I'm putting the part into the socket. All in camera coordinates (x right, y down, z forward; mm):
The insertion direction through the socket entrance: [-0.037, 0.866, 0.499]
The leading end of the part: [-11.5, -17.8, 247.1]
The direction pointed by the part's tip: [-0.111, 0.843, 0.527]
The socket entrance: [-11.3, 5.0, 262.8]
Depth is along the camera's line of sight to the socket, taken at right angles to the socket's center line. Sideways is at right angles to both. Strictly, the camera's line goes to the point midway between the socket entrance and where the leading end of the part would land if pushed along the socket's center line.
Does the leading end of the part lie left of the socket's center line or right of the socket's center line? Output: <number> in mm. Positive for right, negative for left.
-1.2

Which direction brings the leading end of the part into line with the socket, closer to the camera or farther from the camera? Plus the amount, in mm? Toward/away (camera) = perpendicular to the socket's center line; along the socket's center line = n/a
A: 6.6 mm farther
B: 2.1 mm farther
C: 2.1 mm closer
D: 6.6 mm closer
B

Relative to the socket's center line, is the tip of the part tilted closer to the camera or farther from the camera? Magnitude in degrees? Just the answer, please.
farther, 2°

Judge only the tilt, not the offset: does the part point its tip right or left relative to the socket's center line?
left
